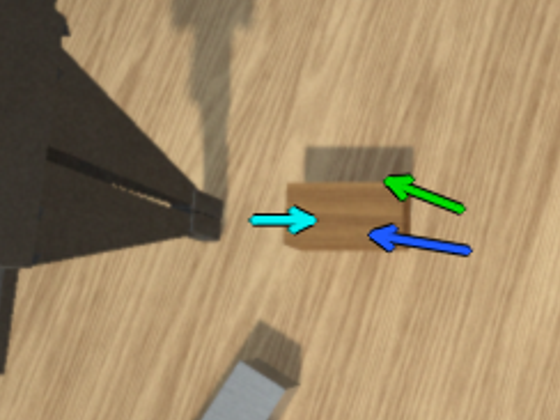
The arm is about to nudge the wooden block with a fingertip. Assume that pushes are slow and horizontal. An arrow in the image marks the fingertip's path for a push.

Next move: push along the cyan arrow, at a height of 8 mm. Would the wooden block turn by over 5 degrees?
No.
